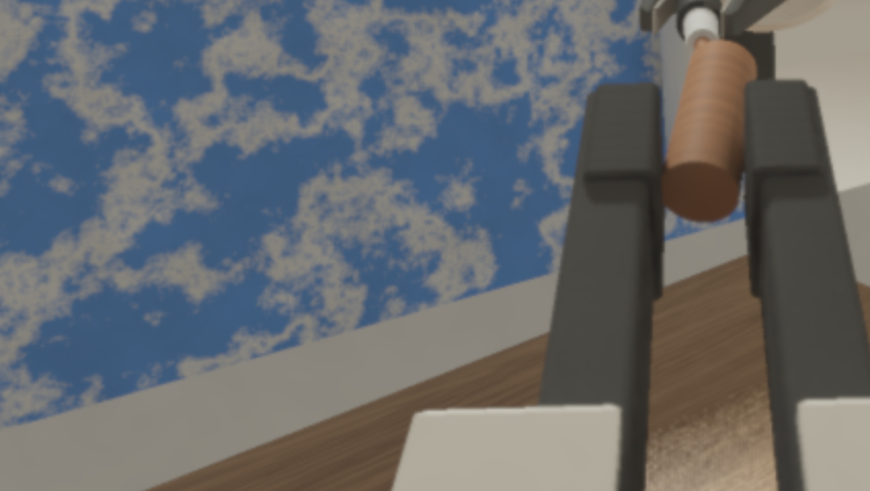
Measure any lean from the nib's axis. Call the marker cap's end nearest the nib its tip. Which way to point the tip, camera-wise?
Away from the camera.
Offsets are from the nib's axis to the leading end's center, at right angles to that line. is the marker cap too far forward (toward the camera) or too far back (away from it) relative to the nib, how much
too far forward, 1.7 mm
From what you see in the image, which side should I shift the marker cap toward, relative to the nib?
The left
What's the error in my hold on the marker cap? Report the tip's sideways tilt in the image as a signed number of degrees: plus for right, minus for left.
11°
